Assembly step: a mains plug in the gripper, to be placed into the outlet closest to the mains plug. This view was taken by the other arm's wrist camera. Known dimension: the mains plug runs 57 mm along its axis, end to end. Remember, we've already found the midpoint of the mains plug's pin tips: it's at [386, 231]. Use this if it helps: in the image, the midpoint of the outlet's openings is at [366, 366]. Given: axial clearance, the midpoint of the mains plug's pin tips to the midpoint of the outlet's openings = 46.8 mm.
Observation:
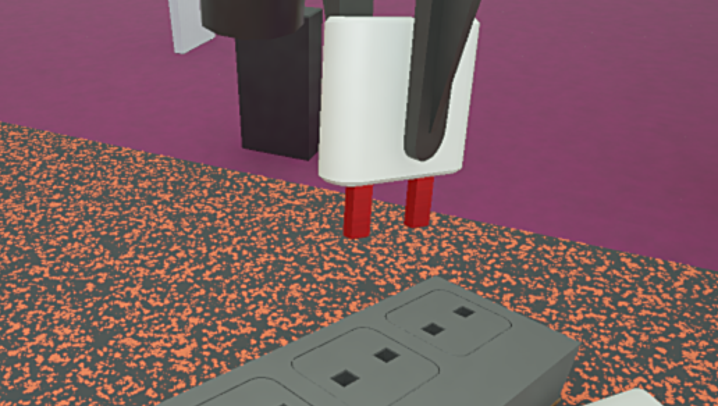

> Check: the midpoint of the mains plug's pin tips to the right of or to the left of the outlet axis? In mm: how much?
3 mm left
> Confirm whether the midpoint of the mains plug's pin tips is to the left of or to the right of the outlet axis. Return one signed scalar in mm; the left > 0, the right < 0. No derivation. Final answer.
3
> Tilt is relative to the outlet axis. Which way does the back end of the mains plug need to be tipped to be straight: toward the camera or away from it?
The back end needs to be tipped toward the camera.
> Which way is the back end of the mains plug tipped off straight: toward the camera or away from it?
The back end is tipped away from the camera.
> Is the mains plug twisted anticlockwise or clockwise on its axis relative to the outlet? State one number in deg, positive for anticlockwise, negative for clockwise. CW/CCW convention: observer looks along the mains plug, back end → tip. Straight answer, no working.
-15
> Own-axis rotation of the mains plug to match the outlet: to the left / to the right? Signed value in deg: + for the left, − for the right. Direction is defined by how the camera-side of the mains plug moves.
-15
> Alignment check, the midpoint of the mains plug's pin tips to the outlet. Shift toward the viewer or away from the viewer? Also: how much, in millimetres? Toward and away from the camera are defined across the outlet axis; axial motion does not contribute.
1 mm away
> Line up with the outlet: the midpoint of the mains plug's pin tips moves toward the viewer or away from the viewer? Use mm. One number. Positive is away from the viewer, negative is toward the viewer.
1
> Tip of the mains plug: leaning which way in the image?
Right
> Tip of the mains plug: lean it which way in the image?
Left
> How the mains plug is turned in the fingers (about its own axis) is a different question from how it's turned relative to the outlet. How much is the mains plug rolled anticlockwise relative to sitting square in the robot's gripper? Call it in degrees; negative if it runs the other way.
-15
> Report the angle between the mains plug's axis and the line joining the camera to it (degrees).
73
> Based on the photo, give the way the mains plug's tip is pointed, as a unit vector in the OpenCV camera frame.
[-0.01, 0.93, 0.37]
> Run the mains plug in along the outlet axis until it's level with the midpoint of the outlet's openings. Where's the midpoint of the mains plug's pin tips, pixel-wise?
[357, 365]
